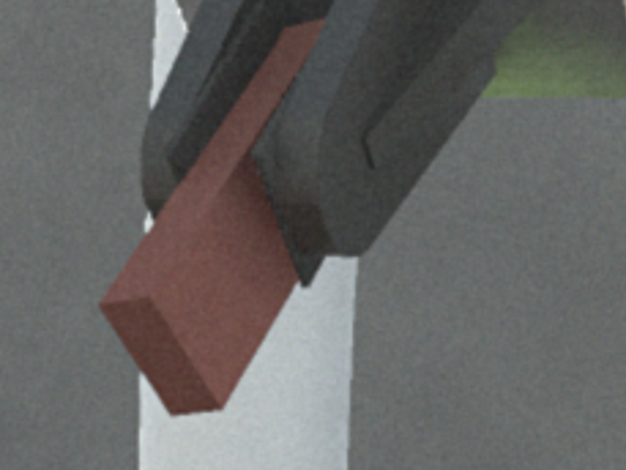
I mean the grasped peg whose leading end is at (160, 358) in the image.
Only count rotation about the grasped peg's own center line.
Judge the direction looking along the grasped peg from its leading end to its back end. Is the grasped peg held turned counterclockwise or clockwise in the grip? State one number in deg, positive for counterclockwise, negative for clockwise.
13
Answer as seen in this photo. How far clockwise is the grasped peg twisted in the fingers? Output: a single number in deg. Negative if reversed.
-13
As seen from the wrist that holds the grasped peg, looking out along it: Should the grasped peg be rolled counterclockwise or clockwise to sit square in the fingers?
counterclockwise
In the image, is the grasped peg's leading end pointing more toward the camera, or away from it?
toward
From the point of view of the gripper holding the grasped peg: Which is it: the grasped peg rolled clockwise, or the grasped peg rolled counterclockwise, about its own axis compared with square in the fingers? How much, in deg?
clockwise, 13°
